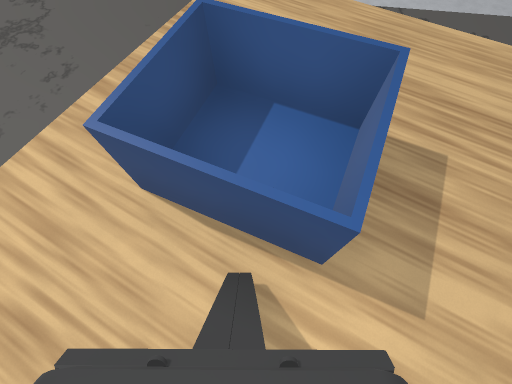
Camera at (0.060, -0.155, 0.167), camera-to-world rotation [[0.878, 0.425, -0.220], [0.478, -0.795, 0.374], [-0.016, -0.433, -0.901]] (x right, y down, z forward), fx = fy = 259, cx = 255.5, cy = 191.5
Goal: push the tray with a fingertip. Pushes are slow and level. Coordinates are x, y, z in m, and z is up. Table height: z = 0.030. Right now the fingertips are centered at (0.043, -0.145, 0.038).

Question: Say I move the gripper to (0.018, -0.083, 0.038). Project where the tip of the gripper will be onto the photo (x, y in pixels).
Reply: (255, 158)

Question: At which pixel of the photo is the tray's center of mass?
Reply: (259, 134)

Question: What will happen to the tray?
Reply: It slides along with almost no turn.

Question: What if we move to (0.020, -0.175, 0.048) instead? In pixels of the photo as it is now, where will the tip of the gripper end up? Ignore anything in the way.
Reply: (153, 311)
